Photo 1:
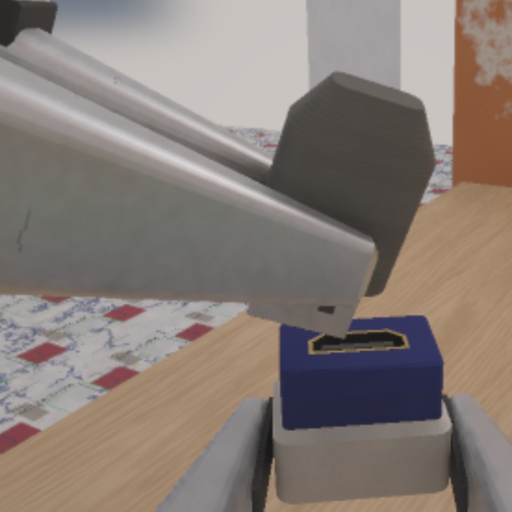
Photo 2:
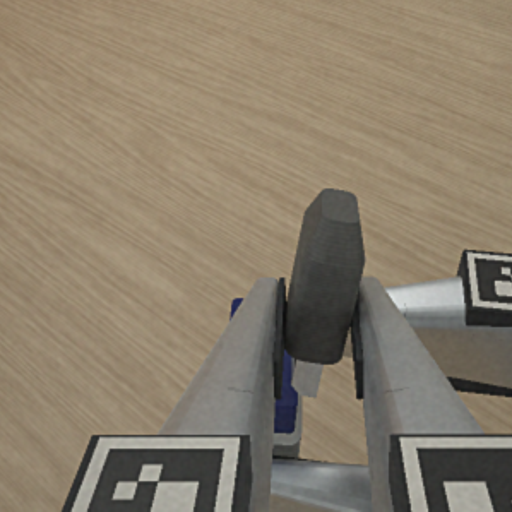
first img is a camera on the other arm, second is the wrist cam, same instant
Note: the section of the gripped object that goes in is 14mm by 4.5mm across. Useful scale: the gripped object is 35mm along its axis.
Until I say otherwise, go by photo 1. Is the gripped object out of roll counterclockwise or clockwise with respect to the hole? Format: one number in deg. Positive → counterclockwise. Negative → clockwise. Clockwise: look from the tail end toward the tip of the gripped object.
-2.2
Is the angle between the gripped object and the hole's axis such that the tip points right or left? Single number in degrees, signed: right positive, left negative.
-19.1
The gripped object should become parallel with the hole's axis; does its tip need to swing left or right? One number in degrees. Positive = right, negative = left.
19.1
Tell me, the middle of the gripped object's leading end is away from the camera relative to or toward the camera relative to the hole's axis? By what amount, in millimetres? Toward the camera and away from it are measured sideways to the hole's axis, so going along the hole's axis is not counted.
Toward, 8.5 mm
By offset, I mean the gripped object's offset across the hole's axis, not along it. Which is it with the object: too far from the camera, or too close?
Too close to the camera, 8.5 mm.
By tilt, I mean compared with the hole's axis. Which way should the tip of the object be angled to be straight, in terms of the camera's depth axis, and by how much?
Toward the camera, 5.8°
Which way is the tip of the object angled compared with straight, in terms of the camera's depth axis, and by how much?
Away from the camera, 5.8°
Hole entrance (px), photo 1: (357, 341)
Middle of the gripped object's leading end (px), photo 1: (296, 318)
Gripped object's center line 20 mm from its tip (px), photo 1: (340, 195)
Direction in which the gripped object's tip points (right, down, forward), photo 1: [-0.32, 0.86, 0.40]
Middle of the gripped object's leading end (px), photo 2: (303, 369)
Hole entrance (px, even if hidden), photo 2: (262, 348)
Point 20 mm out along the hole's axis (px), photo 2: (265, 288)
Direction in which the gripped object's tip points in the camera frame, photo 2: [-0.17, 0.93, 0.31]
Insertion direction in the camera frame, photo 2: [-0.06, 0.79, 0.61]
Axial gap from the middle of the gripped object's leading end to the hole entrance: 9.1 mm
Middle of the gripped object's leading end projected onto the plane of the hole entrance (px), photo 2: (300, 394)
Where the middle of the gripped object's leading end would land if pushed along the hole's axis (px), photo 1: (298, 374)
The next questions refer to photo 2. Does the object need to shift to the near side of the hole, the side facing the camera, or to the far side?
far
